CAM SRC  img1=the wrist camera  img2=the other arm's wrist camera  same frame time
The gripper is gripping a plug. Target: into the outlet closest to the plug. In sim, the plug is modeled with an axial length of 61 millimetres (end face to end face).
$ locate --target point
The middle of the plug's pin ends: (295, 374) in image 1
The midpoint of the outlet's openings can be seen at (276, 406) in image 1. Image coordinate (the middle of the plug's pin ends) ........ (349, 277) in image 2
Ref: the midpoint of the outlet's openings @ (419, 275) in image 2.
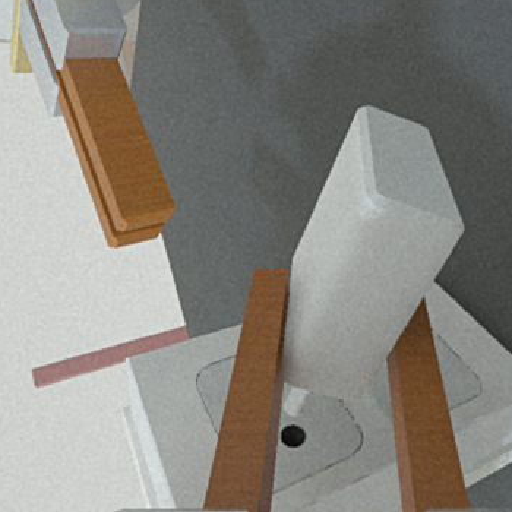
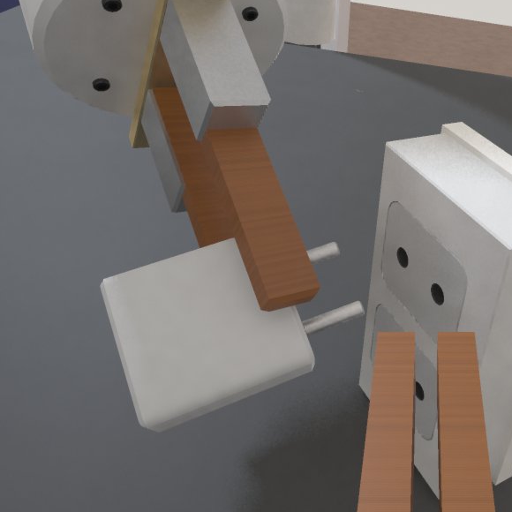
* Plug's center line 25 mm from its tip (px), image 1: (334, 297)
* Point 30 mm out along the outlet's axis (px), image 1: (285, 319)
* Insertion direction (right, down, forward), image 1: [-0.12, 0.86, 0.49]
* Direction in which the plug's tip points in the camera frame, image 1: [-0.37, 0.81, 0.46]
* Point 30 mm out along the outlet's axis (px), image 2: (326, 302)
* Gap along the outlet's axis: 19.2 mm
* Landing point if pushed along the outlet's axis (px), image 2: (406, 261)
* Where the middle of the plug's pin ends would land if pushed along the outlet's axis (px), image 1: (289, 428)

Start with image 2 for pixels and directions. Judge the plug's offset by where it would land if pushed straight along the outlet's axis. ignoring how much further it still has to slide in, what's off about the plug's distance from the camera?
it's too far

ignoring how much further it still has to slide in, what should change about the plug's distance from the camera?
make it closer

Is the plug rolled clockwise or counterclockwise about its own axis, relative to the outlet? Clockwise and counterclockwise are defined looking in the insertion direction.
Clockwise

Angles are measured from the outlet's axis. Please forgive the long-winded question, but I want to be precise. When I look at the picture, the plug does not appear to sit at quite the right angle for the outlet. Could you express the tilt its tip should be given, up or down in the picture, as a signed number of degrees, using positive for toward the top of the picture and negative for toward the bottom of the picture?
-4°

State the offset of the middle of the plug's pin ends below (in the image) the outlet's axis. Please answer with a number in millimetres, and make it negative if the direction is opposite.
-5.0

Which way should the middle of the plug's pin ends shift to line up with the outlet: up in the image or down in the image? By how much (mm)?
5.0 mm down

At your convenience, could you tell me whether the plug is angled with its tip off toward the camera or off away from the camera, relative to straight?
Toward

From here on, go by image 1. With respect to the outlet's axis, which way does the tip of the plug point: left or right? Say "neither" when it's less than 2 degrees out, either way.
Left

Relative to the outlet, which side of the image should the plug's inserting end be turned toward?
Right

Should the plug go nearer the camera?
No

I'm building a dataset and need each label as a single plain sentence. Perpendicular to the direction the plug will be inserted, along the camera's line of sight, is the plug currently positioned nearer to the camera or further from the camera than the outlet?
It is positioned nearer to the camera.
